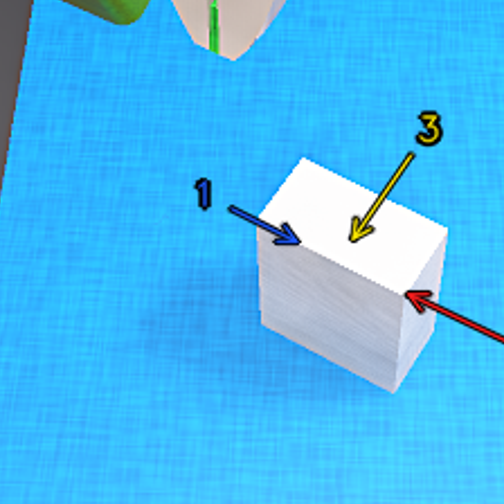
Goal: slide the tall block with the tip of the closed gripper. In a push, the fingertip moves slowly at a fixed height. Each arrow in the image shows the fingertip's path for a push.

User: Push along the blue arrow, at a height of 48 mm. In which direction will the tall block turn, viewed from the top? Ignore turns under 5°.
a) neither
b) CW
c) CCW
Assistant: a
